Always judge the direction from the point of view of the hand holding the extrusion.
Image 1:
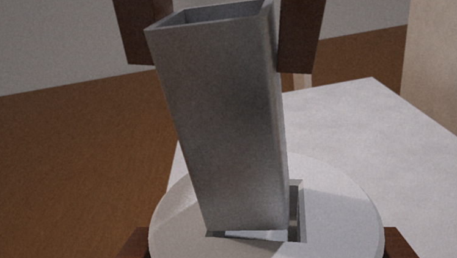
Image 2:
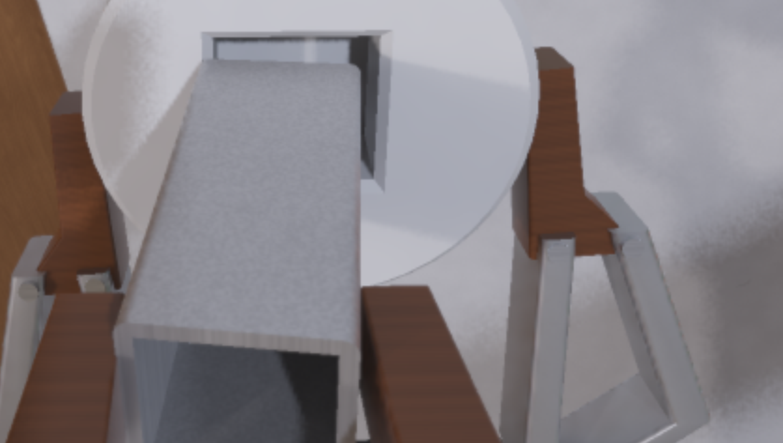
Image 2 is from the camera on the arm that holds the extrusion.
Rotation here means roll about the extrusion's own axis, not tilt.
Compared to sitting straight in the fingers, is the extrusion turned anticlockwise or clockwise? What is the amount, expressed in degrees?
Anticlockwise, 0.3°
